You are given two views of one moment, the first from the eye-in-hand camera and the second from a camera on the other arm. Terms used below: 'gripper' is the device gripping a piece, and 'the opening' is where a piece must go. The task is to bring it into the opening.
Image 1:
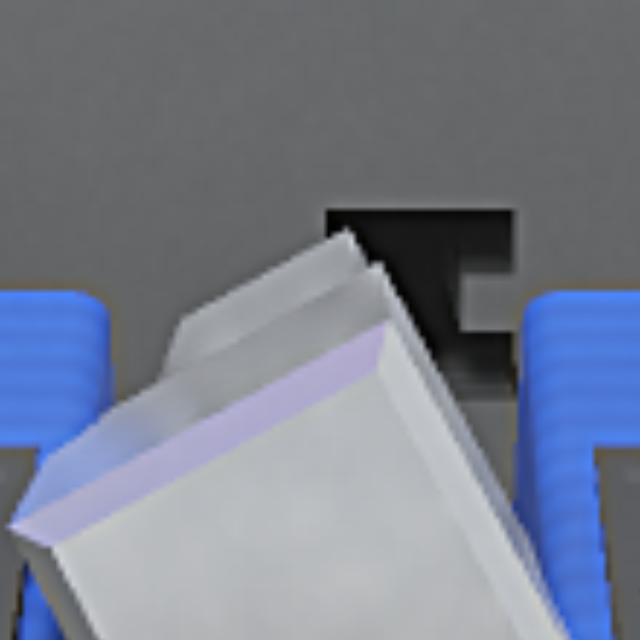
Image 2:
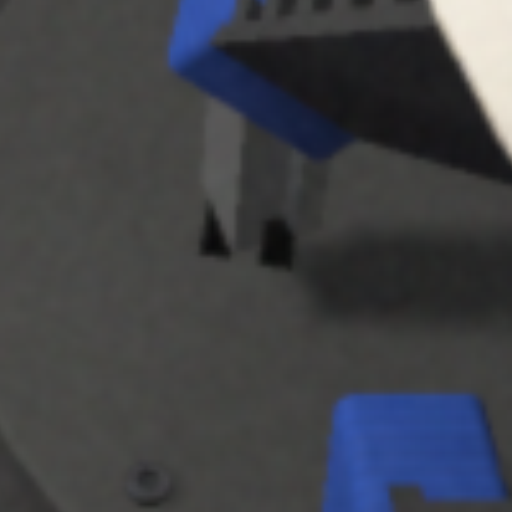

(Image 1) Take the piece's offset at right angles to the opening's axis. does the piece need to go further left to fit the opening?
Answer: no
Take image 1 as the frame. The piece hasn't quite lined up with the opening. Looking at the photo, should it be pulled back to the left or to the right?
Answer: It should be pulled back to the right.
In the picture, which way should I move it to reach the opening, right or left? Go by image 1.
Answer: right
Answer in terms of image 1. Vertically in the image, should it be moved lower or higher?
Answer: Higher
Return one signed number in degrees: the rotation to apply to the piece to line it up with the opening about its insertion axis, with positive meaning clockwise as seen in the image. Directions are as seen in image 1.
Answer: 28.4
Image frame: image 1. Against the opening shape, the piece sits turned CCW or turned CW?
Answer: CCW
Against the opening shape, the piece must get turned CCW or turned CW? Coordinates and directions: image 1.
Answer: CW
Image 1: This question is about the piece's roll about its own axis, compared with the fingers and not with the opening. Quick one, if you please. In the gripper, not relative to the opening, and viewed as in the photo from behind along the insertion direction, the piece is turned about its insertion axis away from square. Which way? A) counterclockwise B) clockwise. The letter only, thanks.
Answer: A
